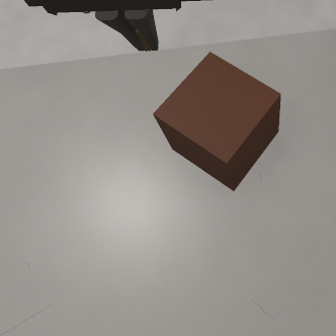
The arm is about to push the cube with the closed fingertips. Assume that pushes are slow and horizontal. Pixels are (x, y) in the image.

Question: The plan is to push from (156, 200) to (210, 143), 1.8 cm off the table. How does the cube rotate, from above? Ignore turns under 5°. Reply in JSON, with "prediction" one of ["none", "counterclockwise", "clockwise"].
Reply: {"prediction": "none"}
